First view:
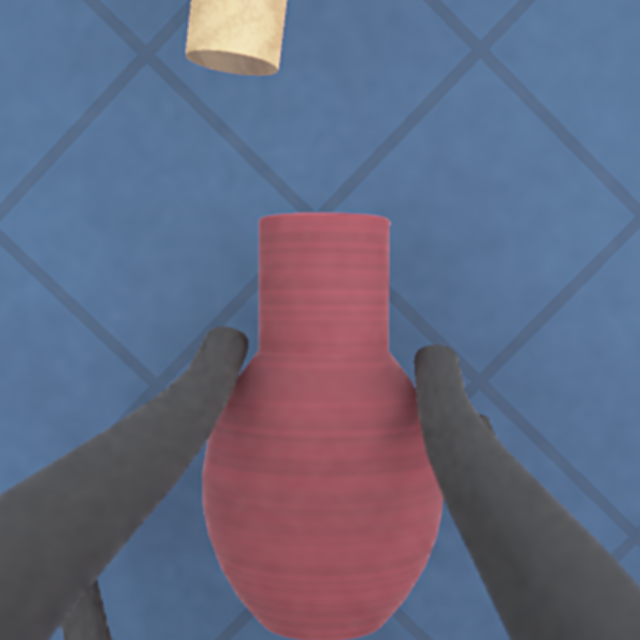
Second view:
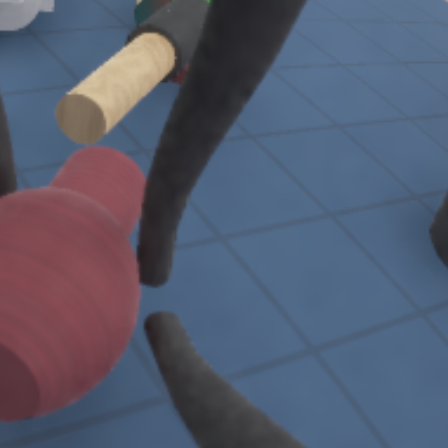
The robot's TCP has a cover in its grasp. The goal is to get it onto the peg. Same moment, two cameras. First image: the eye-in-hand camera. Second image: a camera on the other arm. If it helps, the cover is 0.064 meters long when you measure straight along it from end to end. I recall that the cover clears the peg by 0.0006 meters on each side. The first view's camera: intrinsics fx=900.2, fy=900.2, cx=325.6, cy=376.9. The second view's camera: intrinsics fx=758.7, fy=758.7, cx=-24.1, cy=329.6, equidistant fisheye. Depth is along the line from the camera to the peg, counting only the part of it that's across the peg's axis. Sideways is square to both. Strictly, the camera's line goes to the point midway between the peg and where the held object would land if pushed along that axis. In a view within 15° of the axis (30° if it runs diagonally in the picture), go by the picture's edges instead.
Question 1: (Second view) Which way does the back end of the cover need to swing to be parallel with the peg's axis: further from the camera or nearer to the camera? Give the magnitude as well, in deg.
further, 4 degrees

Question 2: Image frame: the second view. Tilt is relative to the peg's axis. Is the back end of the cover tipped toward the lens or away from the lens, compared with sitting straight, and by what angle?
Toward the lens, 4°

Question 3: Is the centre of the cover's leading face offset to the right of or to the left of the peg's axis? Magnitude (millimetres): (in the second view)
right, 15.3 mm

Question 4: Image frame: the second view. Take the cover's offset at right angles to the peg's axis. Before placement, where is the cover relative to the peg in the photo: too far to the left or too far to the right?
It's too far to the right.

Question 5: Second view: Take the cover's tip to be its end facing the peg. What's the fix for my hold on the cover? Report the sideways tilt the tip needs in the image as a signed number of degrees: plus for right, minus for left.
6°

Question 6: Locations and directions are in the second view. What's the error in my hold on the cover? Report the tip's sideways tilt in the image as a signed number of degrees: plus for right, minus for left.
-6°
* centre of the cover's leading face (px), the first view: (324, 219)
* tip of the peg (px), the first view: (232, 63)
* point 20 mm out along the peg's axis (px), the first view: (216, 194)
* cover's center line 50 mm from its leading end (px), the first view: (322, 532)
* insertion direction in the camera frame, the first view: [0.13, -0.99, -0.10]
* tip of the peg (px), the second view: (80, 119)
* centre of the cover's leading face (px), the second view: (104, 185)
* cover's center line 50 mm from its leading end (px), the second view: (17, 325)
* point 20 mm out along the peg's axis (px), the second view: (42, 153)
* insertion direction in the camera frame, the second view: [0.54, -0.60, 0.59]
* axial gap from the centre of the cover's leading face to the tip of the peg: 21.6 mm
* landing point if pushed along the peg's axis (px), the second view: (141, 145)
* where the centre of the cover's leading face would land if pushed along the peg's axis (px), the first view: (342, 79)

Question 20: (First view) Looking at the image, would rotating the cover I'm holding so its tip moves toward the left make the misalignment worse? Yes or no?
Yes

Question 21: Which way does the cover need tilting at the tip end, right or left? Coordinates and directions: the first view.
Right

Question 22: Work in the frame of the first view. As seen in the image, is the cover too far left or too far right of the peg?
Too far right

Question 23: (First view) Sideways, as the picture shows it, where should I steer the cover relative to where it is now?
Further left
